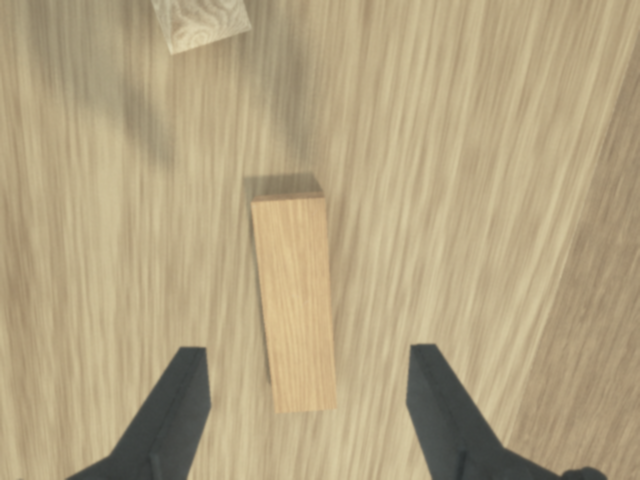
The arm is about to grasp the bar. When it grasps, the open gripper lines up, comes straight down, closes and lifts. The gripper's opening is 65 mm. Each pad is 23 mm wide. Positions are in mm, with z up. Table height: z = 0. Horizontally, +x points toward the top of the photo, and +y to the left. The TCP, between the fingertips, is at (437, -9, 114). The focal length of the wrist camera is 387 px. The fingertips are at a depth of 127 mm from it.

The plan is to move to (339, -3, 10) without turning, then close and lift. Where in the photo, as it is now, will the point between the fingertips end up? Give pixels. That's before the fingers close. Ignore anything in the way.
(299, 404)

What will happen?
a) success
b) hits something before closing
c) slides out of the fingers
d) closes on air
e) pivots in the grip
a

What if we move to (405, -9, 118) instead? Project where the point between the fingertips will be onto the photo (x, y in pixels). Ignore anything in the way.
(309, 464)

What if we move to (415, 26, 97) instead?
(217, 399)

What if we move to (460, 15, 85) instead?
(243, 277)

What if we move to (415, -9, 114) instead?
(309, 428)
